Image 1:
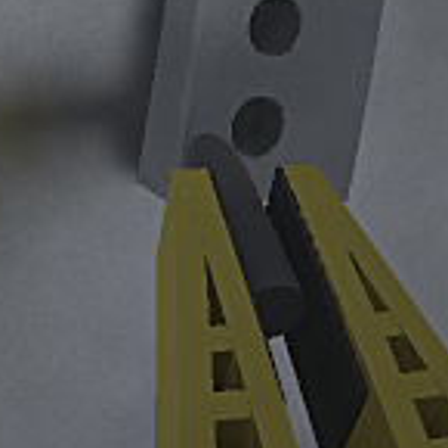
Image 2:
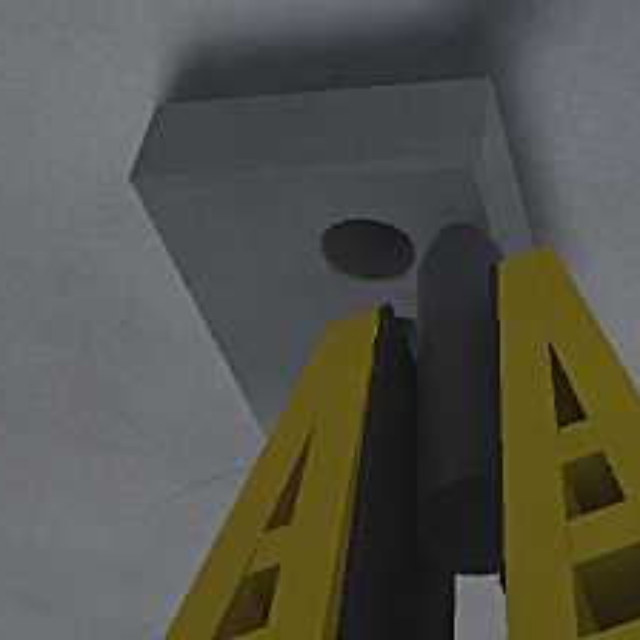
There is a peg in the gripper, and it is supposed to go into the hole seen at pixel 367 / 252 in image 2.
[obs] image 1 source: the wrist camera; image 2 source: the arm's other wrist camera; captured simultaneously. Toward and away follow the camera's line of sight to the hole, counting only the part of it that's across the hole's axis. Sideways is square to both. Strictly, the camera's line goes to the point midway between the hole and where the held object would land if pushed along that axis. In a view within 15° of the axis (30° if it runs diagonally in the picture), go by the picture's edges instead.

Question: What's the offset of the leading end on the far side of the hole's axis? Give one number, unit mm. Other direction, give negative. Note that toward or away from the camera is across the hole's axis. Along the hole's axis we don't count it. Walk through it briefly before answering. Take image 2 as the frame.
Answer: Image 2: leading end at (461, 246), hole at (367, 252)
Image 1: leading end at (205, 148), hole at (259, 127)
Let g be the gap along the axis, d the offset away from image 2's camera, and s the offset to the right in image 2
s ≈ 7.8 mm
In image 2 it looks -1.8 mm out along the axis: 0.79 g + 0.61 d - 0.03 s = -1.8
In image 1 it looks 5.2 mm across the axis (down is positive): -1.0 d - 0.02 s = 5.2
Solving: g = 2.2 mm, d = -5.4 mm
Final answer: -5.4

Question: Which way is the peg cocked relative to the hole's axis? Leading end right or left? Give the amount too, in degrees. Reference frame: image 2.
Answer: 5° left

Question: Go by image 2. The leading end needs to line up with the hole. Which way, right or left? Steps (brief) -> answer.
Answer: Leading end at (461, 246), hole at (367, 252)
Gap along the axis ≈ 2.1 mm
Pushed straight in, it lands at (463, 227)
Its miss has a component of 90.4 px right
Scale that way ≈ 11.64 px/mm
Offset = 90.4 / 11.64 = 7.8 mm
Final answer: Left

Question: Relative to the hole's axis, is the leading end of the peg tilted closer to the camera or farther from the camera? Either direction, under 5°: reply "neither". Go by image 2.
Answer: Farther
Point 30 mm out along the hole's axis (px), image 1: (397, 191)
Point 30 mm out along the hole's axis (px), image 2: (301, 599)
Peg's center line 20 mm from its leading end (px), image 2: (471, 398)
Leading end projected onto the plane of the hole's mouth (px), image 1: (198, 144)

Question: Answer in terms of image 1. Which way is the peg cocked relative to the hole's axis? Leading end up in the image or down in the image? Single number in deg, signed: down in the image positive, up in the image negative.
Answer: -21

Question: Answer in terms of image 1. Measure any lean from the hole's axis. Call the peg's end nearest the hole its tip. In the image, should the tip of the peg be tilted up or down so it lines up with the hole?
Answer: down
